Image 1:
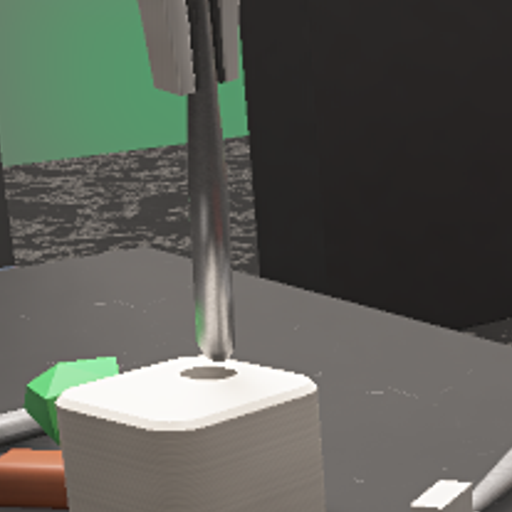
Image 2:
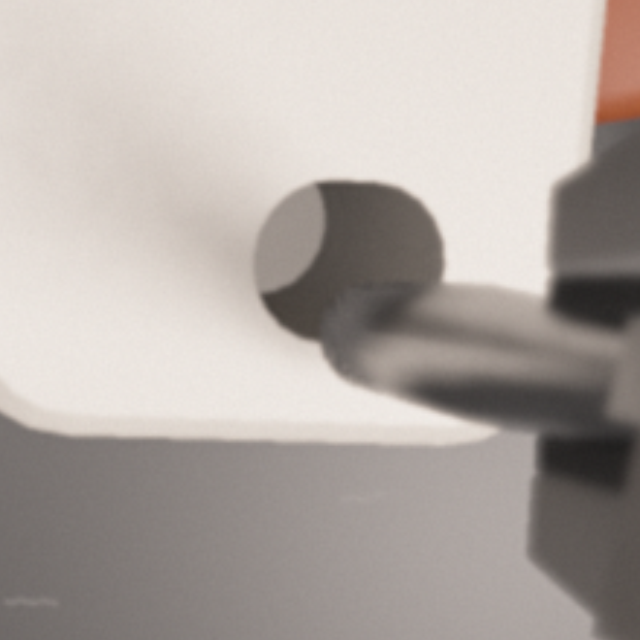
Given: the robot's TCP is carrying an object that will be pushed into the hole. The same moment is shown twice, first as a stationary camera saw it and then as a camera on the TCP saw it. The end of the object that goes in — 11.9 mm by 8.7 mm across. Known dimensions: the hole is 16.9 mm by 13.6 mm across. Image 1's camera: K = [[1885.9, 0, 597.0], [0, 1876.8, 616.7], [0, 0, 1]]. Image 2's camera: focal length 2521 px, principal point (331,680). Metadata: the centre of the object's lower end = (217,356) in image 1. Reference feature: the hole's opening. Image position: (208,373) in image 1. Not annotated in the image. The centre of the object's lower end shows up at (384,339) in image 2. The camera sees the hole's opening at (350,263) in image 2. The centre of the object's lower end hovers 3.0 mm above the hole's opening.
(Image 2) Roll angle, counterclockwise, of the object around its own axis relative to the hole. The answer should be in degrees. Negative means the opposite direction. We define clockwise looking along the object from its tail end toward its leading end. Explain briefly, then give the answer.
Across its leading end, its midline runs from (377,370) to (390,308)
Matched to the hole, that would run from (382,371) to (385,307)
So it's rolled about 9° clockwise
Final answer: -9

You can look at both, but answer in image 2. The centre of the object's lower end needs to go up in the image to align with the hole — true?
yes

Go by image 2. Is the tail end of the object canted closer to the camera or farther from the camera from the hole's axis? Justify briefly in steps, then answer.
If it were straight, the object would be seen about 20° from end-on
It's seen about 8° from end-on
Its tail end leans 20 - 8 = 12° closer to the camera, so its leading end points farther from the camera
Final answer: closer

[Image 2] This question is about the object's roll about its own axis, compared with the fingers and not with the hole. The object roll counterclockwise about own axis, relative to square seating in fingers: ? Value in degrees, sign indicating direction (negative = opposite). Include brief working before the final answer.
Across its leading end, its midline runs from (377,370) to (390,308)
Square in the fingers, that would run from (382,371) to (385,307)
So it's rolled about 9° clockwise
Final answer: -9

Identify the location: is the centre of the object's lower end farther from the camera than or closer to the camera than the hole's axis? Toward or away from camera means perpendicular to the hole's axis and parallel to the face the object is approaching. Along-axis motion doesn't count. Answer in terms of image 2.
farther

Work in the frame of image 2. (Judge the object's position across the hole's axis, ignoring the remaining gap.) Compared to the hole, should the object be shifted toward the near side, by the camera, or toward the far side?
Toward the near side, 4.2 mm.

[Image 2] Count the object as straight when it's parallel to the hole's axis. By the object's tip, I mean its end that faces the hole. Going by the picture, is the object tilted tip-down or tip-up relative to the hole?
tip-down

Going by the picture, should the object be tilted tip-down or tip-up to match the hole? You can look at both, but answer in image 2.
tip-up

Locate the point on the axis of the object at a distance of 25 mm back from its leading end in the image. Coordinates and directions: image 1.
(212,274)

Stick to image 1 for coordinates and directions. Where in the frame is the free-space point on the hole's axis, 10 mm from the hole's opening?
(204,337)

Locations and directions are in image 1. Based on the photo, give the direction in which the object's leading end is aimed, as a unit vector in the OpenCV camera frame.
[-0.06, 0.83, 0.56]

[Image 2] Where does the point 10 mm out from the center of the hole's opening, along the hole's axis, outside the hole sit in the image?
(388,277)

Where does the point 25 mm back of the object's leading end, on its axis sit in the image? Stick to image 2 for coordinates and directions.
(433,347)

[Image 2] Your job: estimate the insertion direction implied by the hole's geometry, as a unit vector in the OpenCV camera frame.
[-0.29, -0.27, 0.92]

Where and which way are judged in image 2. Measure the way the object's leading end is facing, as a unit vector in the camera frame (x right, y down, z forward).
[-0.12, -0.16, 0.98]

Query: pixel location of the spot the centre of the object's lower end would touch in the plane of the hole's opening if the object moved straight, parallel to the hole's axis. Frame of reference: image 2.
(372,334)

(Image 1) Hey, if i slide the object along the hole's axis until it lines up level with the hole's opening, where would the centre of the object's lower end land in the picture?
(217,367)
